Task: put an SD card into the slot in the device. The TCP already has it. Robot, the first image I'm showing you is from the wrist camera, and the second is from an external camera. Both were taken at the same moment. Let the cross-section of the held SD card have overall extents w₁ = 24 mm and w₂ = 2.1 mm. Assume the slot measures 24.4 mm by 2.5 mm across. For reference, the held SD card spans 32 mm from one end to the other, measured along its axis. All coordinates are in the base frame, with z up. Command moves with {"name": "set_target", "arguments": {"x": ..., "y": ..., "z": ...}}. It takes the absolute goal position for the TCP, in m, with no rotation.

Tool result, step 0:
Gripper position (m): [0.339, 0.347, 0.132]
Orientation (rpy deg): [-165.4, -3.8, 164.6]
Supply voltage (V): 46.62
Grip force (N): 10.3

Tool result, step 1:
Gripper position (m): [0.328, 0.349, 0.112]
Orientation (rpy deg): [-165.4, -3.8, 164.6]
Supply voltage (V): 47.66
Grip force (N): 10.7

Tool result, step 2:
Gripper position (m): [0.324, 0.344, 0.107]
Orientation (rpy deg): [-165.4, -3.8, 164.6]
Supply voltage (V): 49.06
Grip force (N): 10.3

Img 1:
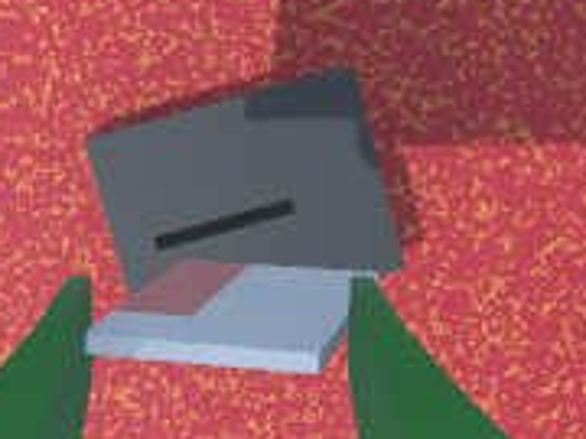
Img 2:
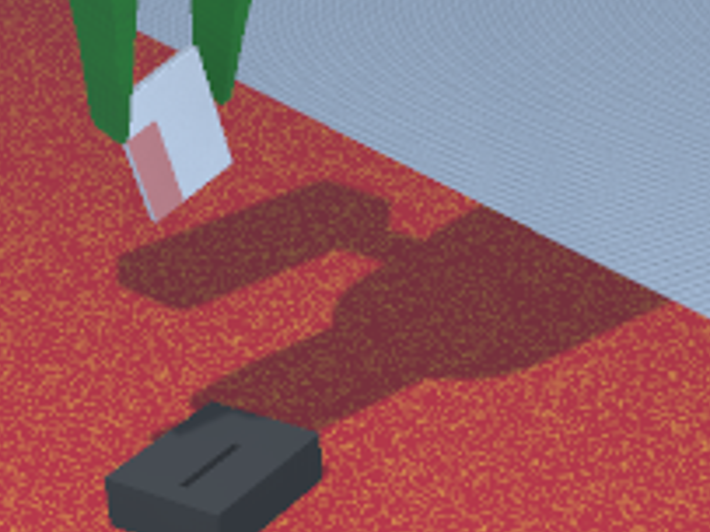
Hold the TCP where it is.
{"name": "set_target", "arguments": {"x": 0.324, "y": 0.344, "z": 0.107}}
